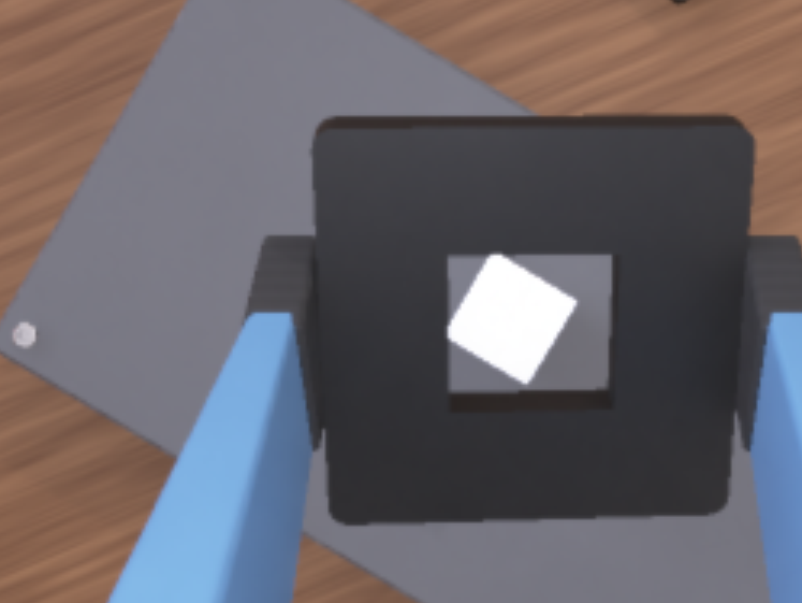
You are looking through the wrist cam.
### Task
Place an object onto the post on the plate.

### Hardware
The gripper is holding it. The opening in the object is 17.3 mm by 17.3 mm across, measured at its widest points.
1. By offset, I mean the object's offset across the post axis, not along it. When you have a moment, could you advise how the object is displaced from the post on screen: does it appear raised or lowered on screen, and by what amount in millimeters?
Raised, 2.4 mm

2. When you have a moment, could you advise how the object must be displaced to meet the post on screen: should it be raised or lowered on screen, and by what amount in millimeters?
Lowered, 2.4 mm

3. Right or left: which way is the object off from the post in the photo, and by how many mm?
Right, 3.1 mm

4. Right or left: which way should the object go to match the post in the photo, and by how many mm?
Left, 3.1 mm

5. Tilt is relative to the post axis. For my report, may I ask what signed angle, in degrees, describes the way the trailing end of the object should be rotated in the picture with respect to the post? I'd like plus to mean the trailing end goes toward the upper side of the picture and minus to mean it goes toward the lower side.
+20°

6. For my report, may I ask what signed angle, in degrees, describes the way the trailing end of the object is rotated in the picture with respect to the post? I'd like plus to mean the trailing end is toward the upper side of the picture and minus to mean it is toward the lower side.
-20°

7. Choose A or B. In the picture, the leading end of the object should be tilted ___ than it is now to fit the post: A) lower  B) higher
A

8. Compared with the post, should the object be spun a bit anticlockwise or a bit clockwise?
clockwise

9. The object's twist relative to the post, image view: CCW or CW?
CCW

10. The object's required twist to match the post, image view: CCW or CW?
CW
